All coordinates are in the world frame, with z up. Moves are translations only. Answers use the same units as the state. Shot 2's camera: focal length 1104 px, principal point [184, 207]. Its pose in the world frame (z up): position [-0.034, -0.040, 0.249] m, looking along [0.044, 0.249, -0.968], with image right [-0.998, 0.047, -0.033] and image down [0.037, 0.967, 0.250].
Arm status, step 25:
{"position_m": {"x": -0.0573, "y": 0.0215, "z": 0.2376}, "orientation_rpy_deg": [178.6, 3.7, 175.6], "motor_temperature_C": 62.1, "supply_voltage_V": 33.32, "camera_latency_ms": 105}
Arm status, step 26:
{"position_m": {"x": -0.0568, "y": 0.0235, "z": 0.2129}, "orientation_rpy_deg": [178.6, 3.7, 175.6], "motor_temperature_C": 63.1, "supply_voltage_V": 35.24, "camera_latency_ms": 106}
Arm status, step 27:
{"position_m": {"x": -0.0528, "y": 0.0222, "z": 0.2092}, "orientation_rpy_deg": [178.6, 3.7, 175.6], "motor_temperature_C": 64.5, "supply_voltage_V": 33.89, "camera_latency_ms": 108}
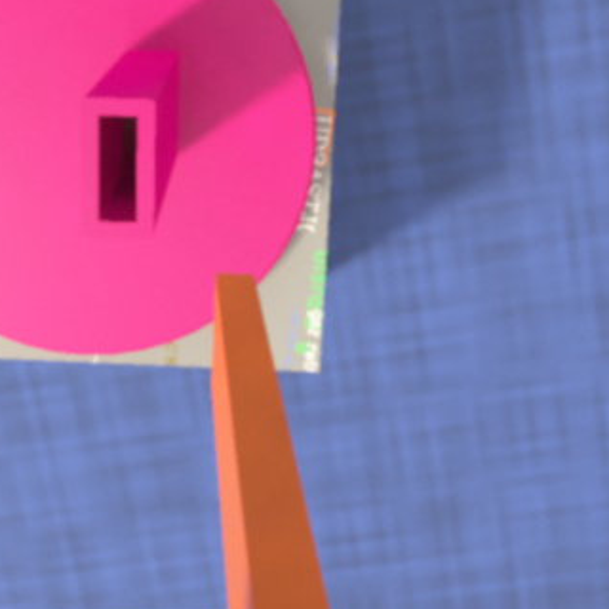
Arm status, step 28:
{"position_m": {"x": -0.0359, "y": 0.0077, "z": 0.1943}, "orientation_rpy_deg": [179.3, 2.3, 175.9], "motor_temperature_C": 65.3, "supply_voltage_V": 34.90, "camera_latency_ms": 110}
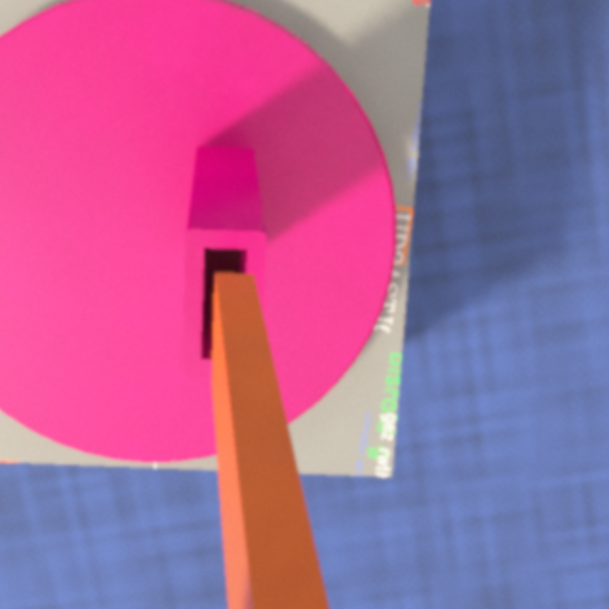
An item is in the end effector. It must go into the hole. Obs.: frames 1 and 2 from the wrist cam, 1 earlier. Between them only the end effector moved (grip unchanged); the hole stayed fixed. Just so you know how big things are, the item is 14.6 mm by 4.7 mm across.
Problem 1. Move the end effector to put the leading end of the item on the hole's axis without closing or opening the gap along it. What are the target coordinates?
{"x": -0.0348, "y": 0.0072, "z": 0.1943}
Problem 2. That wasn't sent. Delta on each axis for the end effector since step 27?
{"x": 0.0169, "y": -0.0145, "z": -0.0149}
